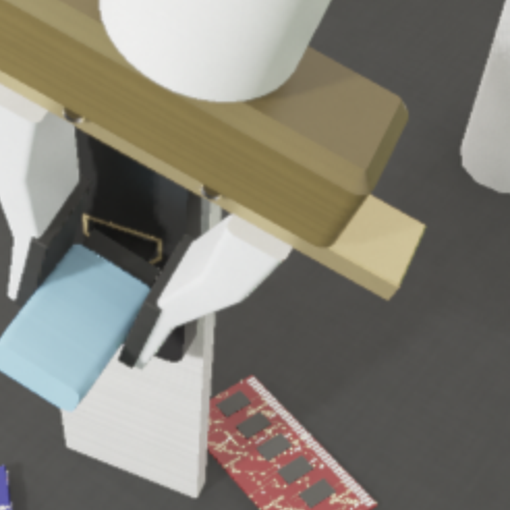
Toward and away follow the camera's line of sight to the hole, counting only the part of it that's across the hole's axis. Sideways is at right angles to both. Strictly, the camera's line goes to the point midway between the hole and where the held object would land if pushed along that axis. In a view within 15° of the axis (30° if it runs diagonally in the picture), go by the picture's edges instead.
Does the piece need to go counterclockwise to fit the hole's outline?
Yes

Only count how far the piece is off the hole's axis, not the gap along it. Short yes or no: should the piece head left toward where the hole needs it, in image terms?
Yes

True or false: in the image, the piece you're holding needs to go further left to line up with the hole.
True

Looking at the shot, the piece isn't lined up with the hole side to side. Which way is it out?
Right

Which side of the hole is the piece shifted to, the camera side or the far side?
The camera side, 4.9 mm.

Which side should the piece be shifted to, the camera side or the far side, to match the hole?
The far side, 4.9 mm.

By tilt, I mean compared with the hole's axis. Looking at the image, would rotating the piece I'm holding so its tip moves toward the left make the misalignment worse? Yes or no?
No
